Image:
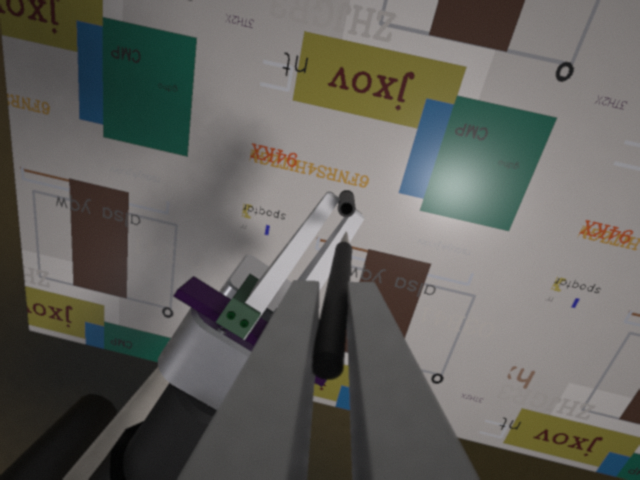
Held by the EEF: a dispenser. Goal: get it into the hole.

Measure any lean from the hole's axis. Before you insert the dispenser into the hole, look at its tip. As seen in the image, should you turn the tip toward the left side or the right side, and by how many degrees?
The left side, 2 degrees

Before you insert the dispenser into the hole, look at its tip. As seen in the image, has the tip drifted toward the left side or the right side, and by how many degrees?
The right side, 2 degrees

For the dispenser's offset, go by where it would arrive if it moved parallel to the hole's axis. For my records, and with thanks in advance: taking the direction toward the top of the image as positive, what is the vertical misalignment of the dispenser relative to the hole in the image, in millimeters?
-9.3 mm
